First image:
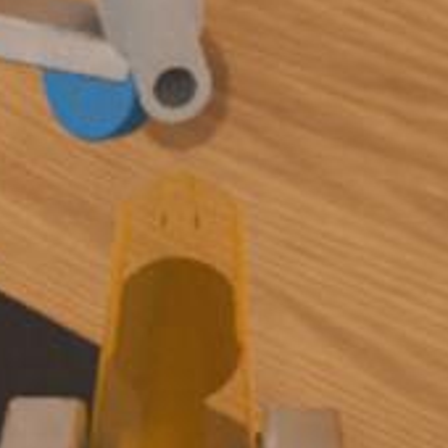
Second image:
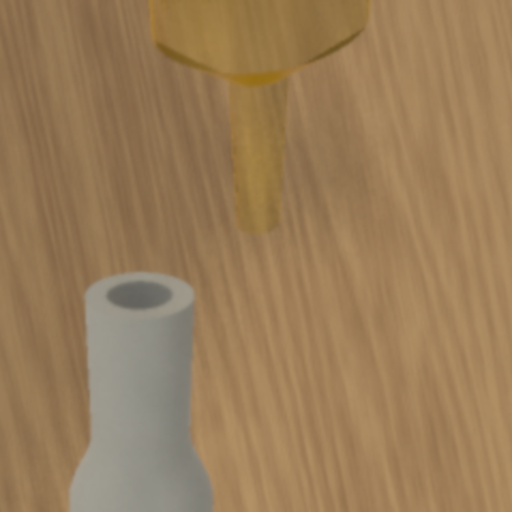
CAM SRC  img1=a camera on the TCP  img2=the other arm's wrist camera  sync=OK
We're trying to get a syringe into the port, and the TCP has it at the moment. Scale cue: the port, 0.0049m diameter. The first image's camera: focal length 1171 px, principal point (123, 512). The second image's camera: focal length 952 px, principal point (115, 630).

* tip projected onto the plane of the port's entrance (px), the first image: (176, 162)
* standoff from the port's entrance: 4 mm
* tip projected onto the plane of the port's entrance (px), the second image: (254, 275)

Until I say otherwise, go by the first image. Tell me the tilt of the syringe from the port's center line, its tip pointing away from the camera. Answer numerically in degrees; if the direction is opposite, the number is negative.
11

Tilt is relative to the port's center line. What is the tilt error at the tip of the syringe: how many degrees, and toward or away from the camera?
11° away from the camera
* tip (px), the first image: (181, 181)
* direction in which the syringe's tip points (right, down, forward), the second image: [0.12, 0.57, 0.81]
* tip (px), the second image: (258, 222)

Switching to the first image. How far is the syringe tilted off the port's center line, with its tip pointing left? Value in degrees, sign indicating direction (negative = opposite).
-7
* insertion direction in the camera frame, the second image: [0.03, 0.73, 0.68]
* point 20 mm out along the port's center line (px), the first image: (204, 186)
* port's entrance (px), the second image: (139, 294)
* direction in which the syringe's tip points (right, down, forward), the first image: [0.05, -0.63, 0.78]

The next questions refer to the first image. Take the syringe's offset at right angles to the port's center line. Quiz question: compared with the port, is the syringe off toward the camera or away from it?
Away from it

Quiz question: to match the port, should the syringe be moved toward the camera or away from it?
Toward it
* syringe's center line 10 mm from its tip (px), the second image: (258, 79)
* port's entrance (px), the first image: (175, 88)
